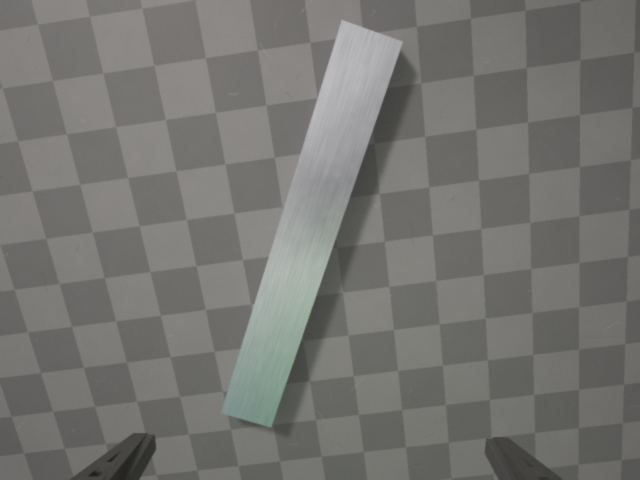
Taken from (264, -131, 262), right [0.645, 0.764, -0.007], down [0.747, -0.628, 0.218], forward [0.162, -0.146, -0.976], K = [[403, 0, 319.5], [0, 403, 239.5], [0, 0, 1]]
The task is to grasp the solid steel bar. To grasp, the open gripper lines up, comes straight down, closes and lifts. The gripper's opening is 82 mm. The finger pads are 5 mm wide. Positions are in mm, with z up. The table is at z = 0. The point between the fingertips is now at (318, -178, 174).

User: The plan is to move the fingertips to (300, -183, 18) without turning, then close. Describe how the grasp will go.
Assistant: The fingers miss it, and close on air.
